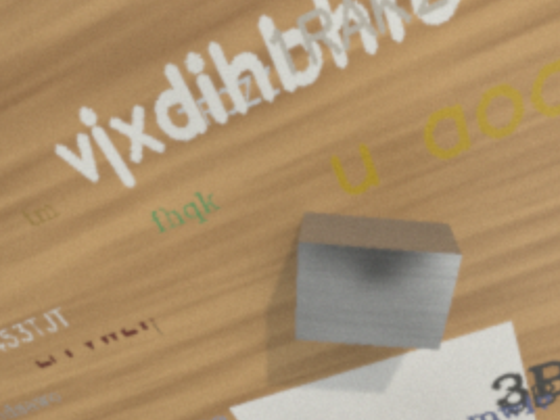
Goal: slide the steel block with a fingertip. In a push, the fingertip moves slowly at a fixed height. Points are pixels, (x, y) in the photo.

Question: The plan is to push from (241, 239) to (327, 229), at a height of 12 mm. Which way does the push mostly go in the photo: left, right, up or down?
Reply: right

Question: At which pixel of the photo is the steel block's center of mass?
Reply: (372, 281)

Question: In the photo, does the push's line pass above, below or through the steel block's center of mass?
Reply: Above it

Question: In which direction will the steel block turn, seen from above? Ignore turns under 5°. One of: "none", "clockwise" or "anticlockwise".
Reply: clockwise
